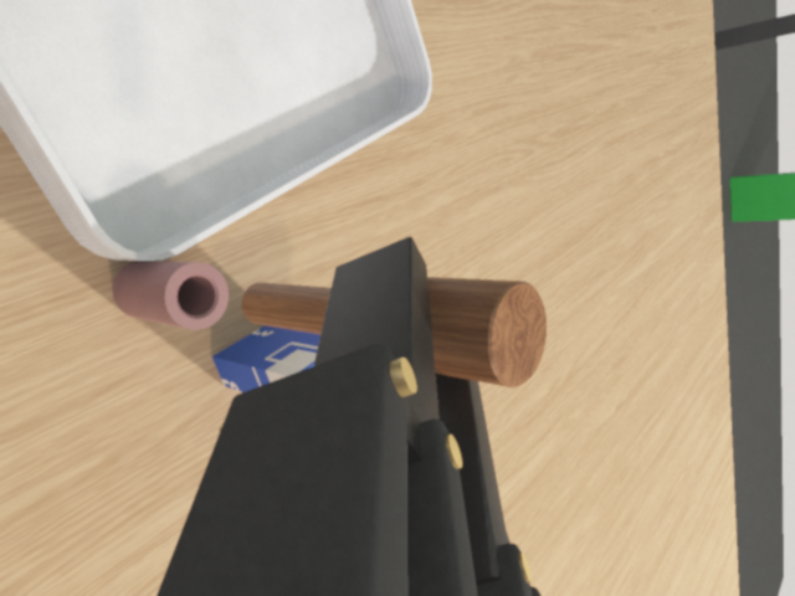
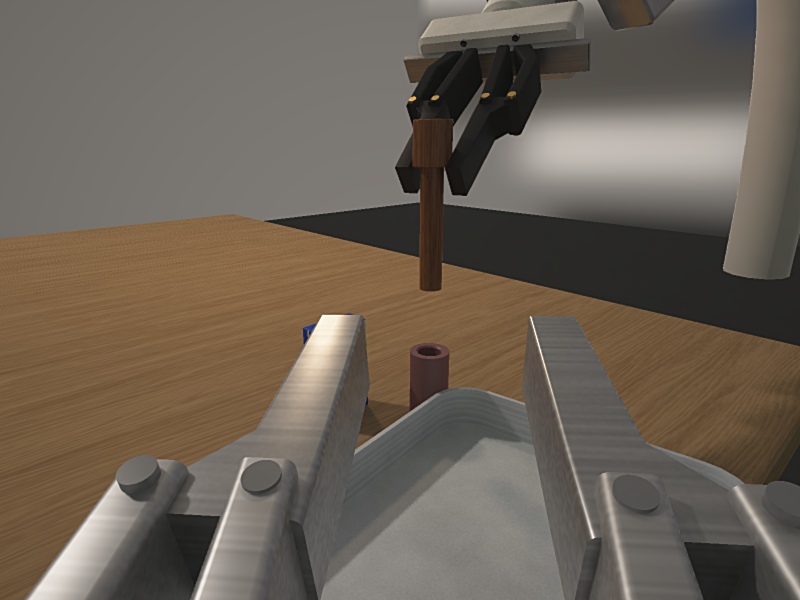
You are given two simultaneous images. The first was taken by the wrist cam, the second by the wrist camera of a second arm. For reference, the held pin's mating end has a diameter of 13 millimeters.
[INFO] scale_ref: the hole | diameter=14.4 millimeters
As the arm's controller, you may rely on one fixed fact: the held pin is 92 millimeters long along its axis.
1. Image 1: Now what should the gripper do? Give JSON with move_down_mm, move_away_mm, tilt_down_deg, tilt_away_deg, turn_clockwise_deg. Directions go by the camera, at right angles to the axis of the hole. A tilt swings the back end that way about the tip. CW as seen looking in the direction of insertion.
{"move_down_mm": 0.0, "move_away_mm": -0.2, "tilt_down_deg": 0, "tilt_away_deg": 0, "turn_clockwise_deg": 0}
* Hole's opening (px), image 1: (198, 296)
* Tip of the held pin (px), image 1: (260, 303)
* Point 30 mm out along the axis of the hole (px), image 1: (243, 301)
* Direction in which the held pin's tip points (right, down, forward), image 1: [-0.72, -0.06, 0.69]
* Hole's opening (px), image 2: (429, 350)
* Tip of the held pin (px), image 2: (430, 288)
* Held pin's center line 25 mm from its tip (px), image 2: (431, 246)
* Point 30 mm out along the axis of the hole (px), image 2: (430, 303)
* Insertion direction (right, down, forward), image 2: [0.01, 0.95, 0.32]
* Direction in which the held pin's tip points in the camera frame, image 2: [0.01, 0.95, 0.31]
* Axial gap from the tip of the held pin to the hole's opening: 39.5 mm
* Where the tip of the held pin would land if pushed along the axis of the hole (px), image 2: (429, 350)
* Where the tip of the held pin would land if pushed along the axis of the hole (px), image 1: (198, 296)
